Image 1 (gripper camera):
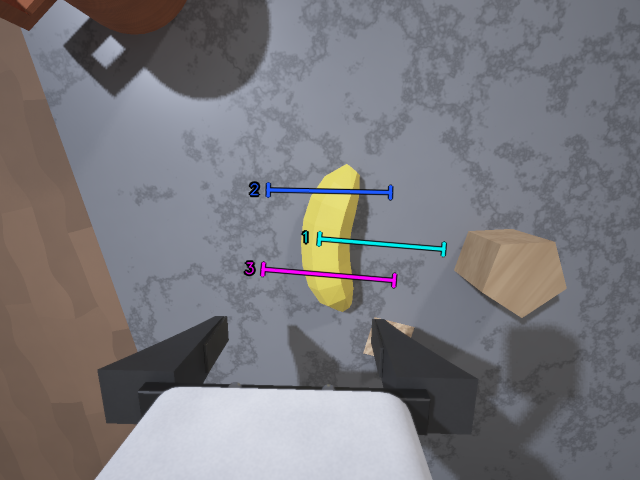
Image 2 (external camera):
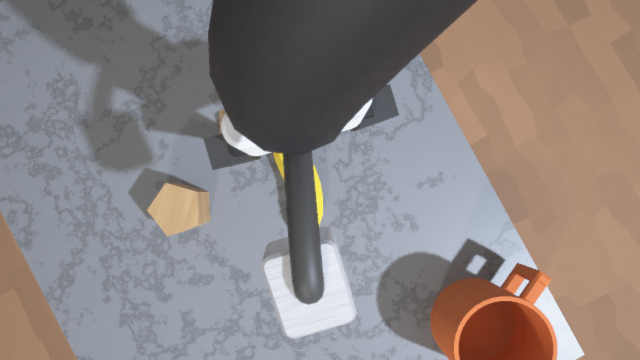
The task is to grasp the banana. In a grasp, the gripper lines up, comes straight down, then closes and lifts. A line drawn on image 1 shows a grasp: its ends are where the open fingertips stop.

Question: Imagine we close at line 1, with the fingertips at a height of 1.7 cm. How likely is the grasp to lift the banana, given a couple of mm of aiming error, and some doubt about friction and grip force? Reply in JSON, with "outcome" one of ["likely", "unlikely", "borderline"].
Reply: {"outcome": "unlikely"}
